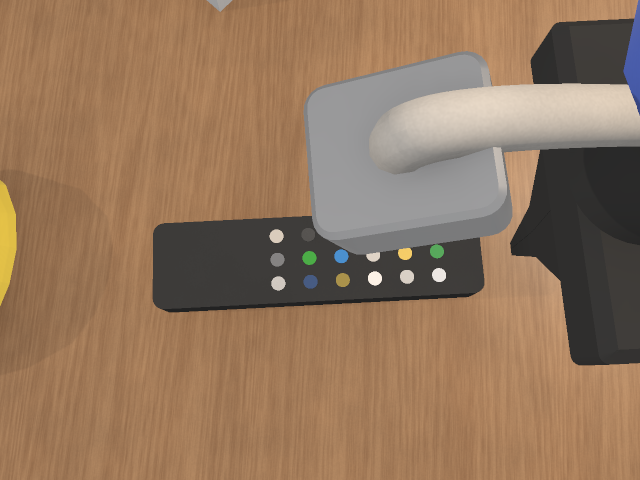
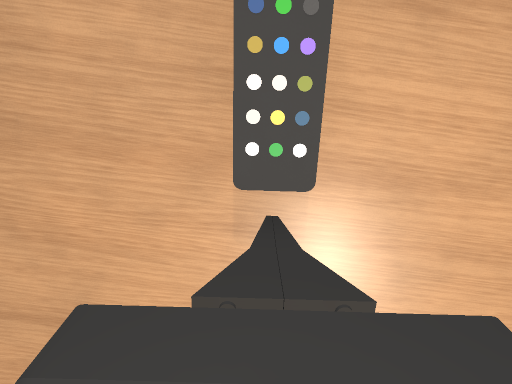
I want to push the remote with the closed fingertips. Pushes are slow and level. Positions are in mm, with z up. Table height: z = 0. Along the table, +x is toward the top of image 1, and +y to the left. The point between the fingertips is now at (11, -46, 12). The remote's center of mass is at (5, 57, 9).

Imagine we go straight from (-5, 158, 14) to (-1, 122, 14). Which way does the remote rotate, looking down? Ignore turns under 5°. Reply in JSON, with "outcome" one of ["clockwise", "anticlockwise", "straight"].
{"outcome": "straight"}
